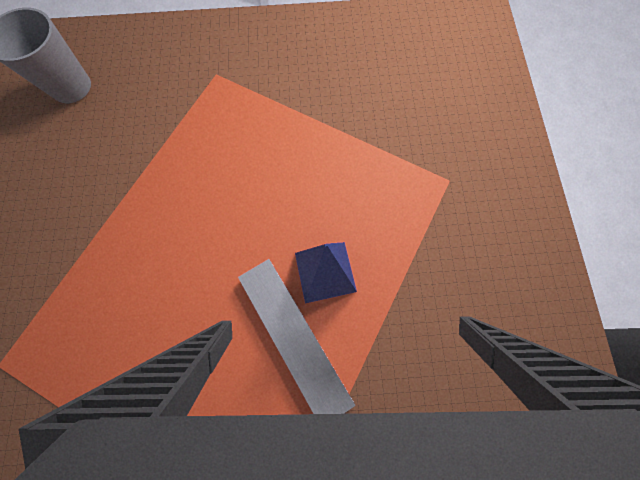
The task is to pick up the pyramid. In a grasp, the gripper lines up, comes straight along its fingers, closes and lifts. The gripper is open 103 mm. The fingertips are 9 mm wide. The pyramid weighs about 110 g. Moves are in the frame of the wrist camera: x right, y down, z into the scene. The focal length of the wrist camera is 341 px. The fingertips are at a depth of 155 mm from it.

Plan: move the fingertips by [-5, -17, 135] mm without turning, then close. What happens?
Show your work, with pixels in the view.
Open fingertips: [267, 267] and [388, 265]
Their height above the table: 83 mm
Way in: clear.
The fingers overlap it by 2 mm from their tips.
They meet a corner or a slope.
That's too steep for friction to hold.
Answer: It slips out as the fingers close.

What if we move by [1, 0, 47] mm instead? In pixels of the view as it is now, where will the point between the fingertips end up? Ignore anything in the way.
[340, 307]

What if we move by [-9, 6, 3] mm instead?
[324, 338]

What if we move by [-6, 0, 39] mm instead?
[329, 309]

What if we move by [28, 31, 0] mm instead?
[406, 396]

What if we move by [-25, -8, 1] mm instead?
[290, 308]

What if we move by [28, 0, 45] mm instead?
[387, 307]

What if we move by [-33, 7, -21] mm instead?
[264, 358]

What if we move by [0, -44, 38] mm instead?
[340, 232]
